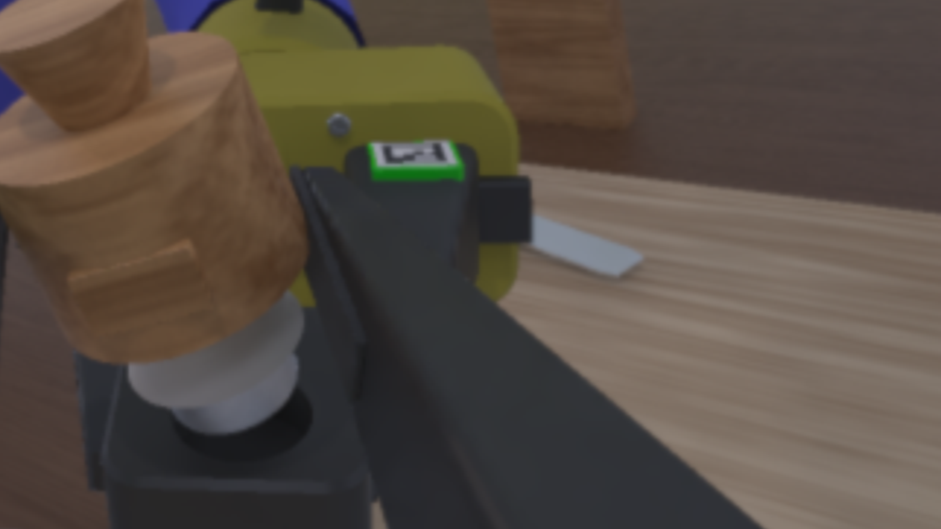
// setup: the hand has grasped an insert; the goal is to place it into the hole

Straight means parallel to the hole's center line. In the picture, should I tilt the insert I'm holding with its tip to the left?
Yes

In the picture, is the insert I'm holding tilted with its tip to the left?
No

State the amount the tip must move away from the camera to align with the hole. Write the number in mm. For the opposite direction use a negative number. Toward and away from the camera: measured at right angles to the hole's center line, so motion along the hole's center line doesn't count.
2

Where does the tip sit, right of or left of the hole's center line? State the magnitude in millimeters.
0 mm

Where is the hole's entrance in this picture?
(241, 412)

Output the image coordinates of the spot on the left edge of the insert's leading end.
(176, 404)

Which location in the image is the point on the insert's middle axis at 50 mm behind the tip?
(75, 40)

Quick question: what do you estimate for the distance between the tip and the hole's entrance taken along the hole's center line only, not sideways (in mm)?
5 mm

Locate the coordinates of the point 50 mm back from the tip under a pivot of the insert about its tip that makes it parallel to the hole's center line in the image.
(208, 9)

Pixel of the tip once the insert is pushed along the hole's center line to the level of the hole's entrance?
(238, 421)

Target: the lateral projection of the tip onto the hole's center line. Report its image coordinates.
(238, 378)

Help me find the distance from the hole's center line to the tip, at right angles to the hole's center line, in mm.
2 mm
